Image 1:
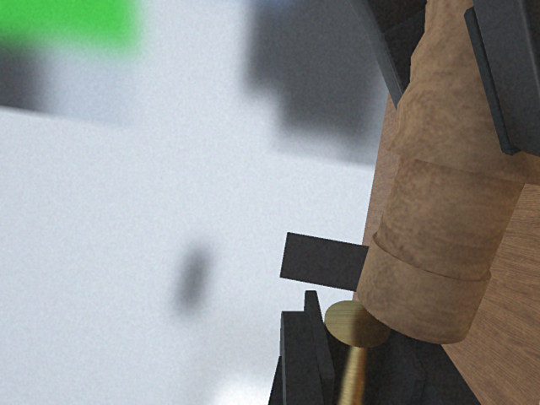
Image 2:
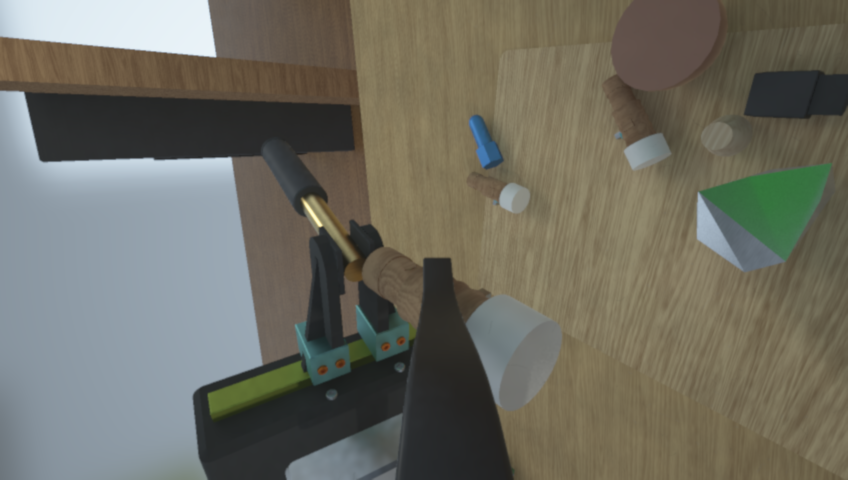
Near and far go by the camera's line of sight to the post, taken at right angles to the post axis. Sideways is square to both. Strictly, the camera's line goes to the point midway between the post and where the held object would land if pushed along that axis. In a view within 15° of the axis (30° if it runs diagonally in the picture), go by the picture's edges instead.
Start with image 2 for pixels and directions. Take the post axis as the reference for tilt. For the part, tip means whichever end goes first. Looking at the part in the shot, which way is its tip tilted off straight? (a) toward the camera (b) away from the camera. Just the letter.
b

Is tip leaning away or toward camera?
away

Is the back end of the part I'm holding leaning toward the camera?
Yes.

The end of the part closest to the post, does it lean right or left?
It leans left.

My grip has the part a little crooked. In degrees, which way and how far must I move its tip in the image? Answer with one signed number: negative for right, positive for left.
-13°

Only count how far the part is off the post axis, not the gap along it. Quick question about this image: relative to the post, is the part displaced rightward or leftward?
It's displaced rightward.

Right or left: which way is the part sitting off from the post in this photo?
right

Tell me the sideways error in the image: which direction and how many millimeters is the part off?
Right, 8 mm

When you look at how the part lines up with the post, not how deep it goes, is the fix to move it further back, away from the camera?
No

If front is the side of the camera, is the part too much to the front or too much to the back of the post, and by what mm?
Too much to the back, 4 mm.
